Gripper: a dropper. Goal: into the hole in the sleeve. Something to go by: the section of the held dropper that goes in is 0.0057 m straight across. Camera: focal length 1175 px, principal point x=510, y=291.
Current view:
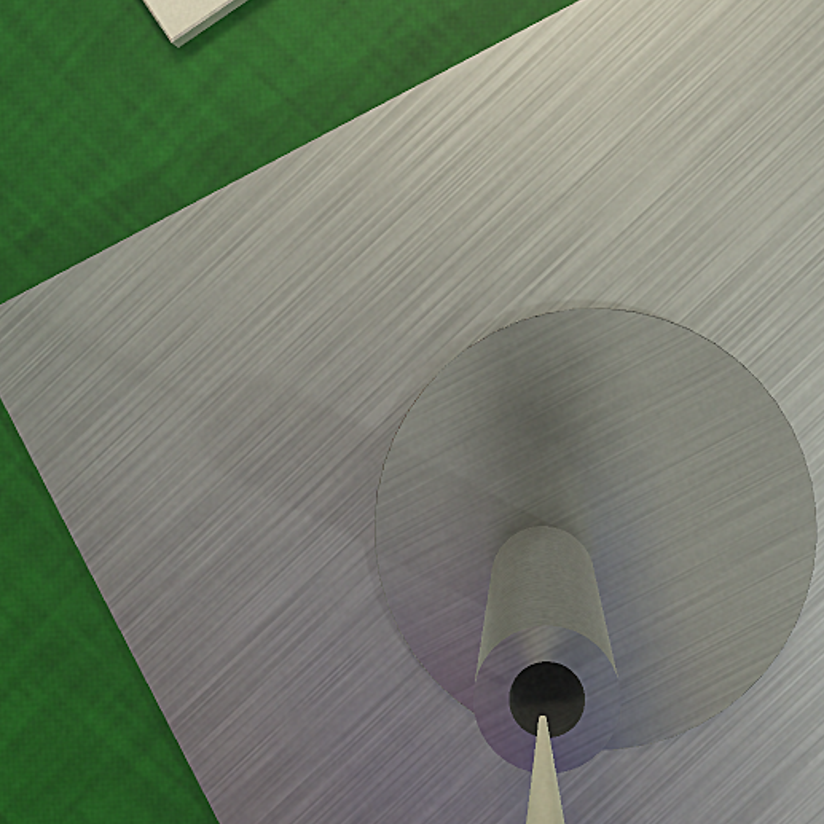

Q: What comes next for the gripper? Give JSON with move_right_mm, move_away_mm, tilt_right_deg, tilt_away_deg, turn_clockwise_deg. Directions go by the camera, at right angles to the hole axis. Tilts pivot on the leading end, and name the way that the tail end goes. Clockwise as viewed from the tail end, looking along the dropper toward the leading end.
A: {"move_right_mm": 0.7, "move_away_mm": -0.2, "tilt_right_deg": 0, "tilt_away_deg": 0, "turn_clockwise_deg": 0}
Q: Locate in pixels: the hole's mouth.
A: x=546, y=699
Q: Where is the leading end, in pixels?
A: x=542, y=719
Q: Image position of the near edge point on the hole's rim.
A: x=545, y=661
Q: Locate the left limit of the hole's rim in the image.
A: x=508, y=700
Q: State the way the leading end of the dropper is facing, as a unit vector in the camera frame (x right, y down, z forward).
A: [0.02, 0.00, 1.00]
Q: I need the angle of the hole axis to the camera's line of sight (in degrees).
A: 19°
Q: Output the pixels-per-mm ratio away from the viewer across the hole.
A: 6.5
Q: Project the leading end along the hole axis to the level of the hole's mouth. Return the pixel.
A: x=542, y=701
